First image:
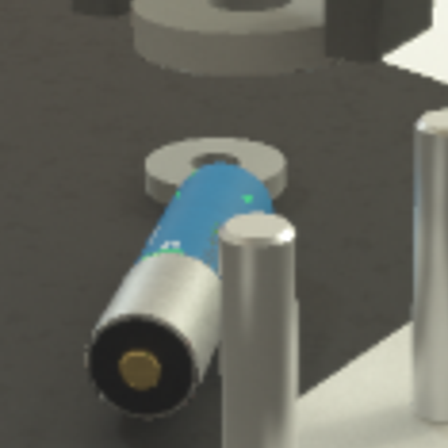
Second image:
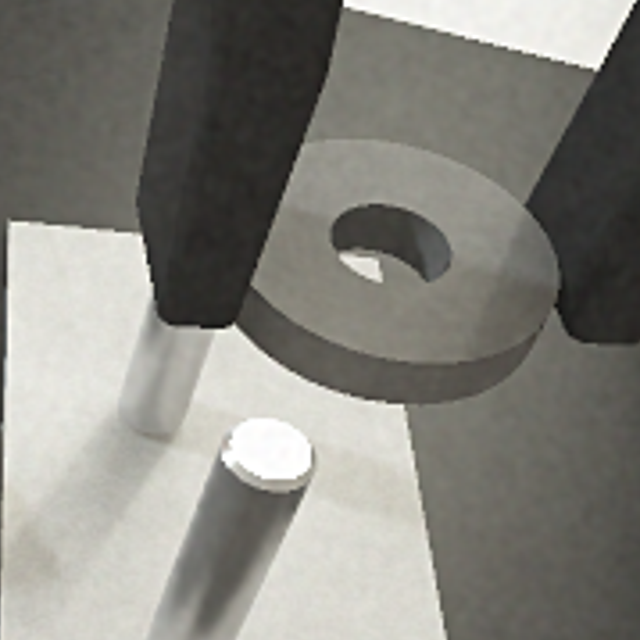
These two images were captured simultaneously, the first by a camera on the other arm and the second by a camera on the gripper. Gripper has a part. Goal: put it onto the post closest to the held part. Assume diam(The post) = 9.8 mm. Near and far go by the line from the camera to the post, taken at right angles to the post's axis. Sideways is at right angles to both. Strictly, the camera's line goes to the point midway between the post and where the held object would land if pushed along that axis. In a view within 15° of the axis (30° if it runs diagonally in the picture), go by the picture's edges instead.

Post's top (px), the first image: (256, 225)
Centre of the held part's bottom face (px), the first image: (251, 42)
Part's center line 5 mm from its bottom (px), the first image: (249, 2)
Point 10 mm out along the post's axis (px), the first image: (256, 151)
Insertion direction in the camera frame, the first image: [0.00, 0.93, 0.36]
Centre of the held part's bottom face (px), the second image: (371, 288)
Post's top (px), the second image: (271, 448)
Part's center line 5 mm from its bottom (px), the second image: (389, 246)
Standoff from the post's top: 25.4 mm
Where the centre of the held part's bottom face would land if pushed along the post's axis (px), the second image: (289, 472)
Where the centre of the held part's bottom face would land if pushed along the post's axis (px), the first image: (253, 235)

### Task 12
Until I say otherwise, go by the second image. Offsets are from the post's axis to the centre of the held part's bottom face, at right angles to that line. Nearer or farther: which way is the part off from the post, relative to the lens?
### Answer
Nearer

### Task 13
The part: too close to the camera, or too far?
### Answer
Too close

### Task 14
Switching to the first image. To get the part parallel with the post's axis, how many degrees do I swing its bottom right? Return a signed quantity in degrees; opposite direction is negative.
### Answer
-1
